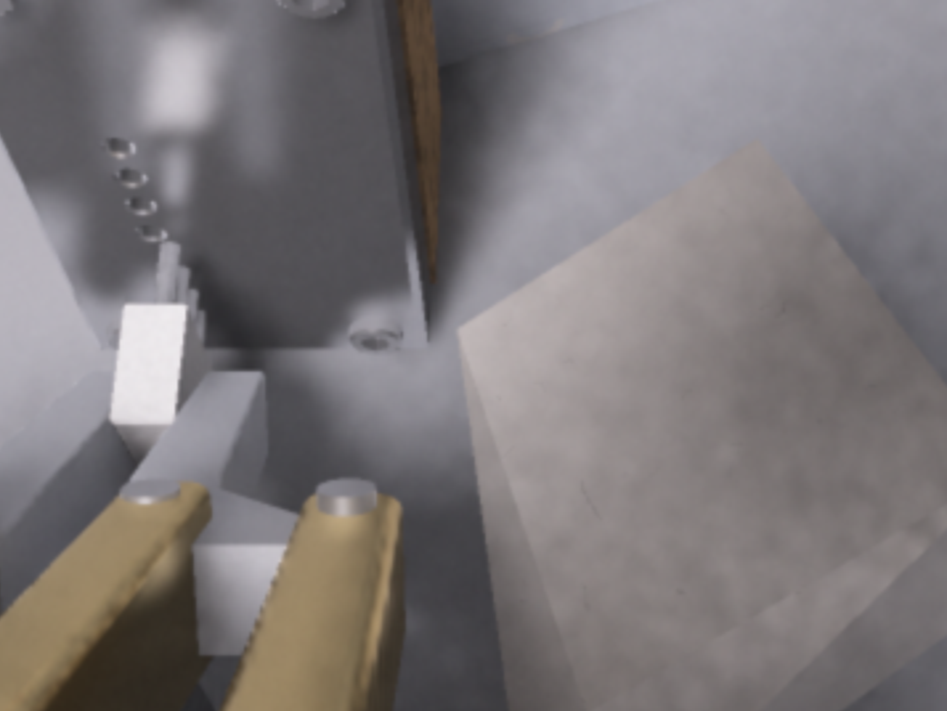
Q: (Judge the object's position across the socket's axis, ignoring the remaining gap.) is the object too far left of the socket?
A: no
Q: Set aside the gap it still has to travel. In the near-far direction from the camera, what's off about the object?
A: It's too far from the camera.
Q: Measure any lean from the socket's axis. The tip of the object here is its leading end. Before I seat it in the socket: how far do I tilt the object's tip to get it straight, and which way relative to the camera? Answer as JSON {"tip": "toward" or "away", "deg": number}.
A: {"tip": "away", "deg": 3}
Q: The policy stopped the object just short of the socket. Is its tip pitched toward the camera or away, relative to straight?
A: Its tip is pitched toward the camera.
